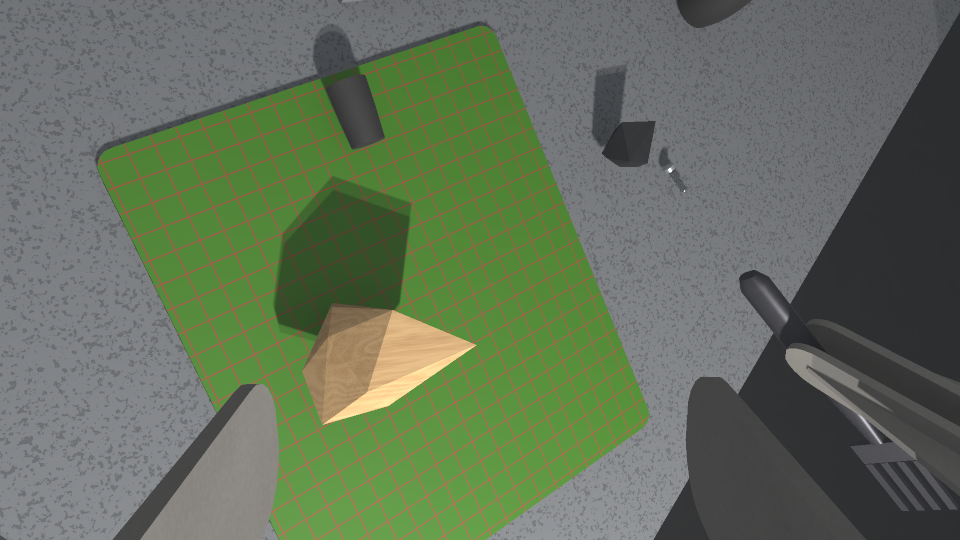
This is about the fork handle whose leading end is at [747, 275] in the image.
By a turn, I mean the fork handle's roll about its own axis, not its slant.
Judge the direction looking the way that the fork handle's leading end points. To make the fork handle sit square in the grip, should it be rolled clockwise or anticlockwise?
anticlockwise
